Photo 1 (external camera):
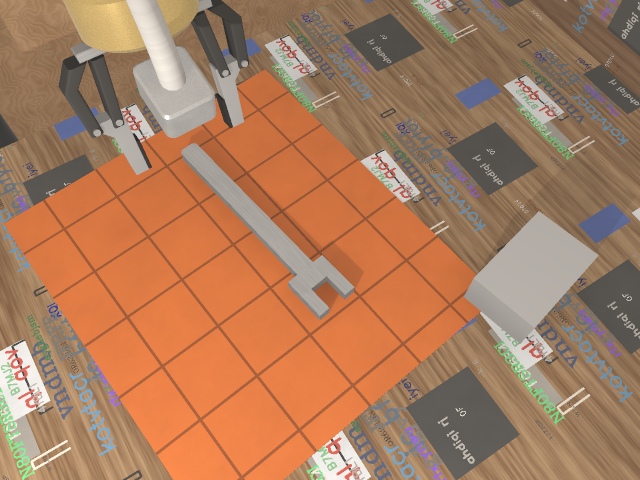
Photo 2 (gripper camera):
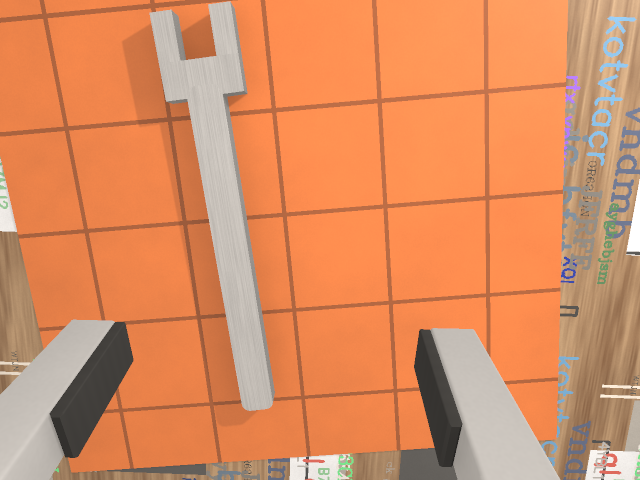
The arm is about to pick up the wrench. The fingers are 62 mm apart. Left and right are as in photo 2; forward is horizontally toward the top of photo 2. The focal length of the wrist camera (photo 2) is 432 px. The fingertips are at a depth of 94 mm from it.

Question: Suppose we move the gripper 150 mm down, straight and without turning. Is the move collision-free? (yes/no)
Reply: no

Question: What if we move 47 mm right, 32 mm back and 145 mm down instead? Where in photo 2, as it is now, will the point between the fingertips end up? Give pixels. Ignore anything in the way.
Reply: (387, 285)

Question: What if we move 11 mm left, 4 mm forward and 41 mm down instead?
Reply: (251, 274)
